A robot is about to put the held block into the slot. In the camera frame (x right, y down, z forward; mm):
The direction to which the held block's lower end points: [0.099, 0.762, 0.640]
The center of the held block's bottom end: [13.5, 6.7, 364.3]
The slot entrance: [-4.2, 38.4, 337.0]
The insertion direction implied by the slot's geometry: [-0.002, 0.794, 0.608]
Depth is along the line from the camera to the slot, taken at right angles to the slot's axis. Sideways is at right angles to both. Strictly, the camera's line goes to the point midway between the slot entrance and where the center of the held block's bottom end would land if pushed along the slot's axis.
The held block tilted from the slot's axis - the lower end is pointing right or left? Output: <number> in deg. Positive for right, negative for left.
+5.8
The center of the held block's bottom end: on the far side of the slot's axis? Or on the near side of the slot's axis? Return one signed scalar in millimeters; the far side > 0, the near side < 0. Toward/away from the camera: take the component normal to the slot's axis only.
+41
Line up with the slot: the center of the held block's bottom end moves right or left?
Left
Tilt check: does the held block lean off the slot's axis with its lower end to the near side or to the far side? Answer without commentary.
Far side
